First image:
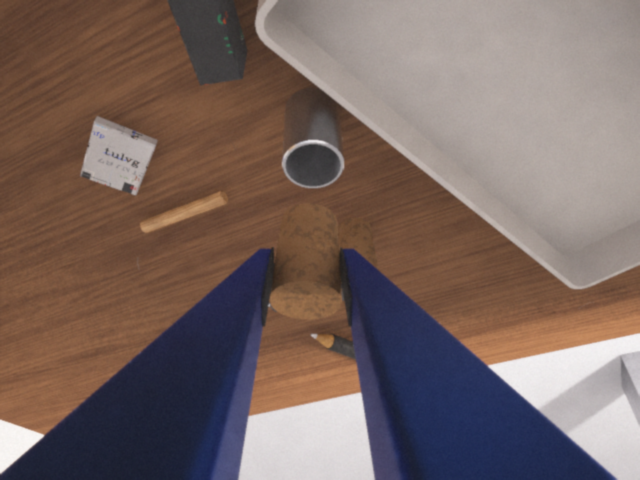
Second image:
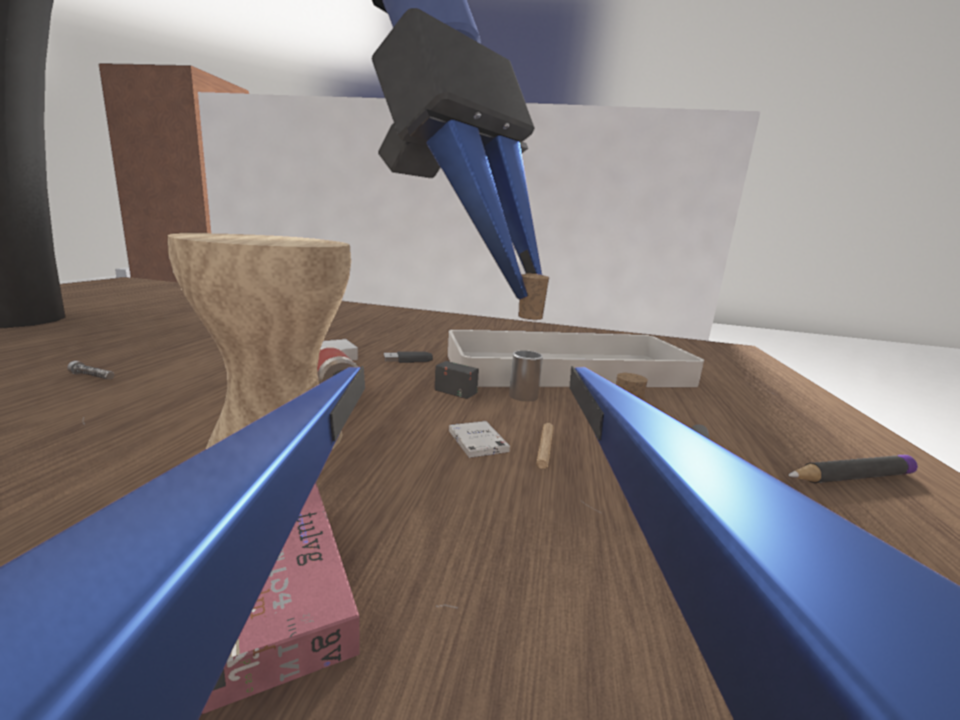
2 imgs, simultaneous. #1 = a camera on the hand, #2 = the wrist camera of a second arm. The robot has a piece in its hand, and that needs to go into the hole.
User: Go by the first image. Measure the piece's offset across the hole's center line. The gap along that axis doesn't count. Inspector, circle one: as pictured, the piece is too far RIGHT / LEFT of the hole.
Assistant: Left
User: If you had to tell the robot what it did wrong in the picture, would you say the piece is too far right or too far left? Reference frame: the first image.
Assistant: I'd say it's too far left.
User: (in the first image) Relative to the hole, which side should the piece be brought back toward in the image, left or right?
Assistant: Right
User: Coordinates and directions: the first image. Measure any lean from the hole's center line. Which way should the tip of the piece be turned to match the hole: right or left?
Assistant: Left
